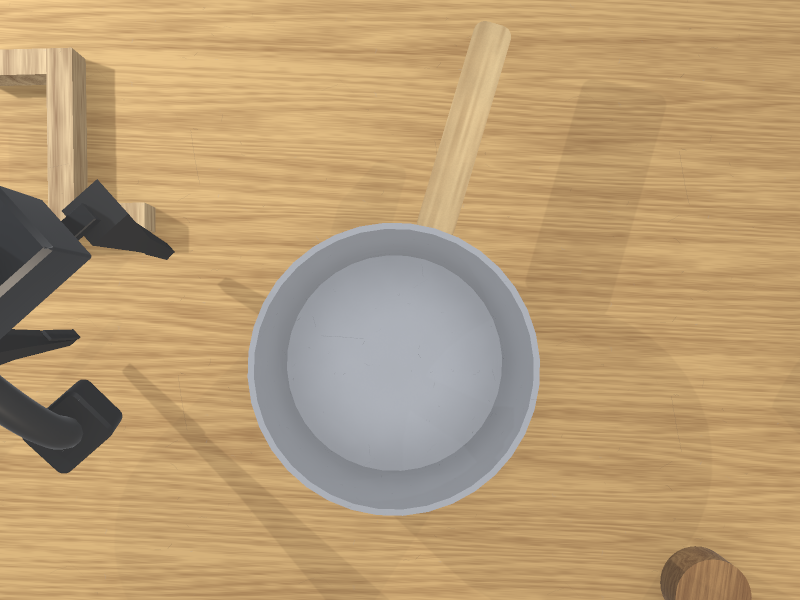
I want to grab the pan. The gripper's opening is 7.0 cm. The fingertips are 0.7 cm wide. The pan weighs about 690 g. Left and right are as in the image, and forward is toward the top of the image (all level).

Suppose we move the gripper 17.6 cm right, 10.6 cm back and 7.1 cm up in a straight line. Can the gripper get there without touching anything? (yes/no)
no
